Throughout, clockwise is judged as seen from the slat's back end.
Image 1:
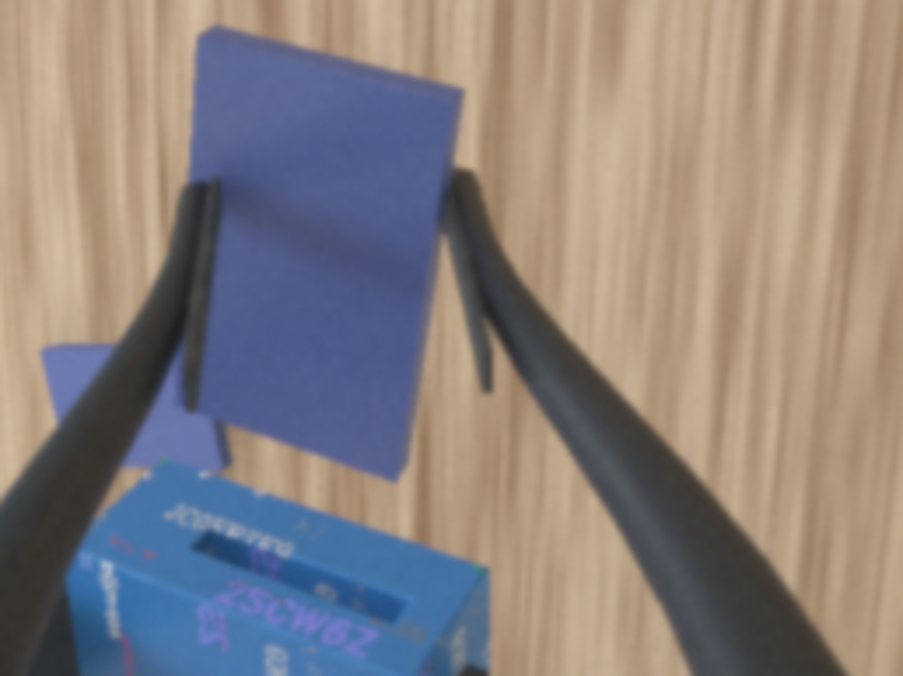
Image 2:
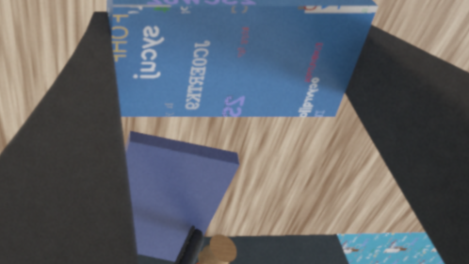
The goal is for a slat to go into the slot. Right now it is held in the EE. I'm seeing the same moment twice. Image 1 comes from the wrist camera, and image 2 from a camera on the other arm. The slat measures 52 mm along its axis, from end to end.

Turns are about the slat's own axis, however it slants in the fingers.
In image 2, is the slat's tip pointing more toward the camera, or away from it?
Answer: toward
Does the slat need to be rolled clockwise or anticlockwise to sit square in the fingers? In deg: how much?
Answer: 25° anticlockwise
